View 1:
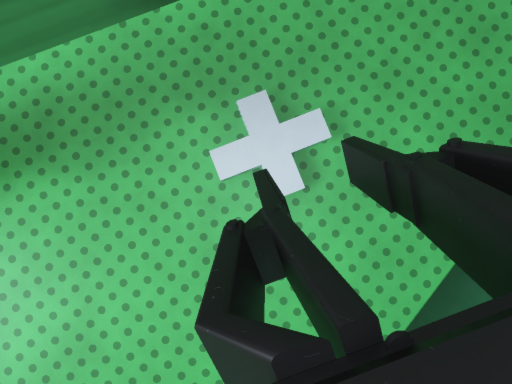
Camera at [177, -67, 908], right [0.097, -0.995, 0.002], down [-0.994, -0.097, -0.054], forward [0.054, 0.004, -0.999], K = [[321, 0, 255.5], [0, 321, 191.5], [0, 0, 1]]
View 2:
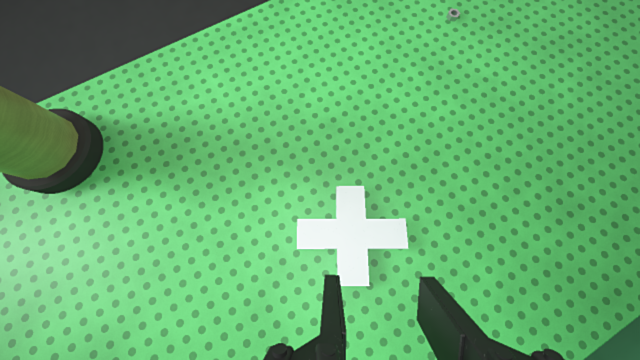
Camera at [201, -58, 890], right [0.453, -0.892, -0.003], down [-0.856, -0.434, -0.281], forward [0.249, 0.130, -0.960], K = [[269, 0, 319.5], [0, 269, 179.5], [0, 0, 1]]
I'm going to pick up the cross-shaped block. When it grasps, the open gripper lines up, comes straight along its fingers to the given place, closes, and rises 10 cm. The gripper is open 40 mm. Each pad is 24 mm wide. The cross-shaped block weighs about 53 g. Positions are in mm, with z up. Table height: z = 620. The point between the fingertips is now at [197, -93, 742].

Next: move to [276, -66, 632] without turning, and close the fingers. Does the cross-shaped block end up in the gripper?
No

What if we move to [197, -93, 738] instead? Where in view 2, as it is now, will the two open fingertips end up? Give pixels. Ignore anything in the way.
[338, 295] and [415, 297]

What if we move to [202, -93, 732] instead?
[341, 285] and [414, 287]

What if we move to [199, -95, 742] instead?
[344, 294] and [422, 295]
